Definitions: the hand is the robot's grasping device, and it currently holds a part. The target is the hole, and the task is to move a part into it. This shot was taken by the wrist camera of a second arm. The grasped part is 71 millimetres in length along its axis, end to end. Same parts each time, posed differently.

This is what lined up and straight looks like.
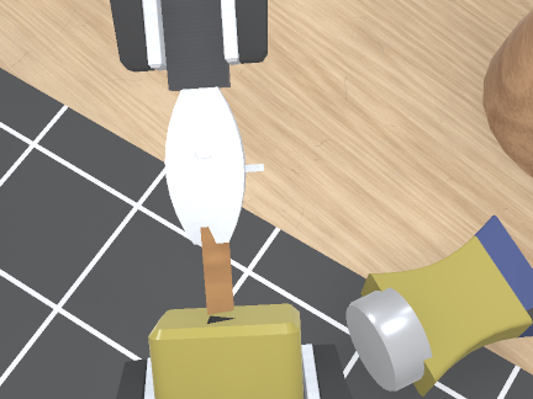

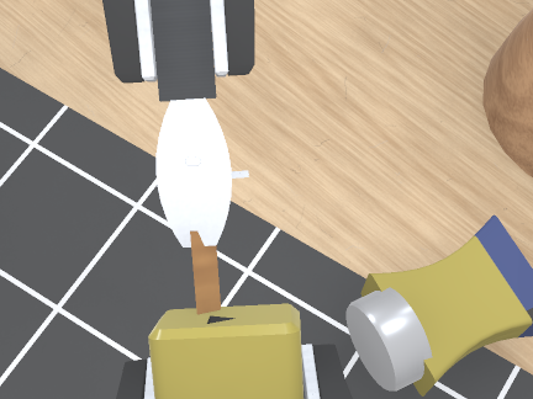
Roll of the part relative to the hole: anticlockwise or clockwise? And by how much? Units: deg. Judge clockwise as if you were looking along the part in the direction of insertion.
6.8° anticlockwise
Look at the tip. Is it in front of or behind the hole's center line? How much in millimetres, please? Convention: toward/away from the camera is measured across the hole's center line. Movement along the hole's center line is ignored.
7 mm behind
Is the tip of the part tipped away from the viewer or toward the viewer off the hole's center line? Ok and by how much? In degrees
0.0°
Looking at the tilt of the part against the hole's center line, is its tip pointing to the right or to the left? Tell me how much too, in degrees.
0.1° left
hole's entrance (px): [217, 319]
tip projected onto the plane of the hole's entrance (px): [205, 311]

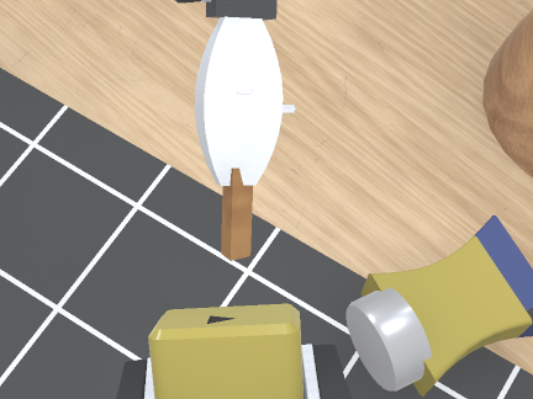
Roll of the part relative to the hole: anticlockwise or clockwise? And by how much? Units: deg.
22.4° anticlockwise
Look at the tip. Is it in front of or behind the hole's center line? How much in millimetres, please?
2 mm in front
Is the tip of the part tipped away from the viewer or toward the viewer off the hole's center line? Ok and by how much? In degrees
4.4° away
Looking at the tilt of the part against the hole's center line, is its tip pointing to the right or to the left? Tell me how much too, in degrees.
5.4° left
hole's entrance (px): [217, 319]
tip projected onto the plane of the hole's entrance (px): [238, 321]

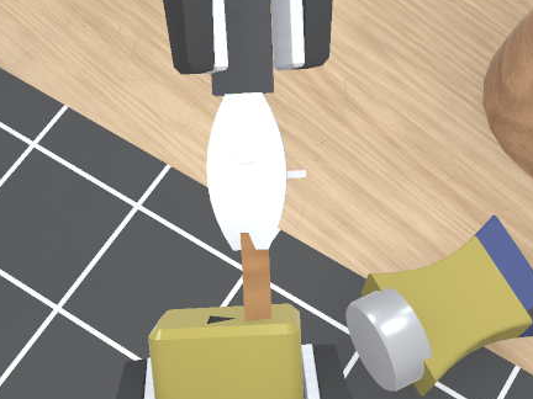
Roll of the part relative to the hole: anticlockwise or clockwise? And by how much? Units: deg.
1.6° clockwise
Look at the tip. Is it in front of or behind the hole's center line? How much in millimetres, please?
2 mm in front
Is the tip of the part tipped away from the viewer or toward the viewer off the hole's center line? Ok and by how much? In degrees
1.3° toward
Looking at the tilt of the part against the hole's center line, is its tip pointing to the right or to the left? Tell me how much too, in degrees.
0.8° left
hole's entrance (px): [217, 319]
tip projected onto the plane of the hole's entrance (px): [254, 319]

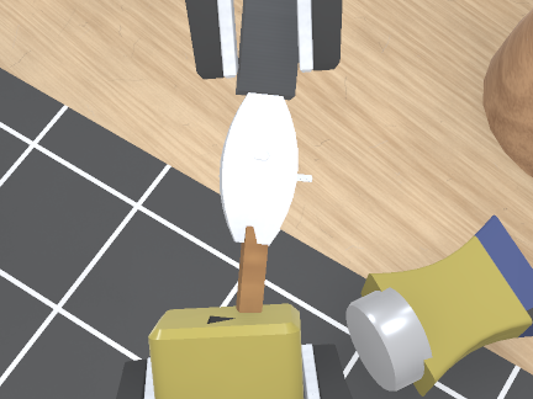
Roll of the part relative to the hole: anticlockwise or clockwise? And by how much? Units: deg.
10.0° anticlockwise
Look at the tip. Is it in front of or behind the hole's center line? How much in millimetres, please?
2 mm behind
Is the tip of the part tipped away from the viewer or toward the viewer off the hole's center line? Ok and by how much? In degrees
6.2° toward
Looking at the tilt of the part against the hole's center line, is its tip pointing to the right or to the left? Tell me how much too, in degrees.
8.9° left
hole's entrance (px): [217, 319]
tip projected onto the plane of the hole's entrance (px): [245, 314]

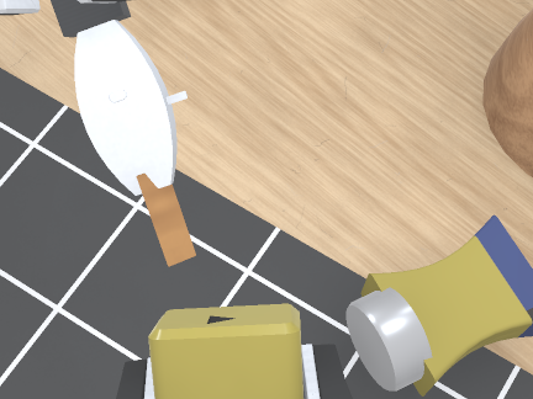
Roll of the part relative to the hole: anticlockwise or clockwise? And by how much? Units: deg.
2.0° clockwise
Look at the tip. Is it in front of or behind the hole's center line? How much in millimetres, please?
6 mm in front
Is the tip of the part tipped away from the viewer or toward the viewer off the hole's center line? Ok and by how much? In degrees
1.6° away
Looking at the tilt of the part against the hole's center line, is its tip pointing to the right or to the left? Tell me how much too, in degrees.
13.9° right
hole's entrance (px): [217, 319]
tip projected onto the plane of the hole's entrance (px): [185, 330]
